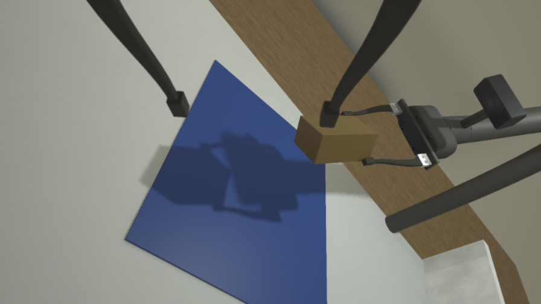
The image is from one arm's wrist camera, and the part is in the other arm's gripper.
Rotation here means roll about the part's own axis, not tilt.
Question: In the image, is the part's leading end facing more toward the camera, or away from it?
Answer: toward
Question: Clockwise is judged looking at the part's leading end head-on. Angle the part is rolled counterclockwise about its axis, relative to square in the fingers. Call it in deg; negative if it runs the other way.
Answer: 30
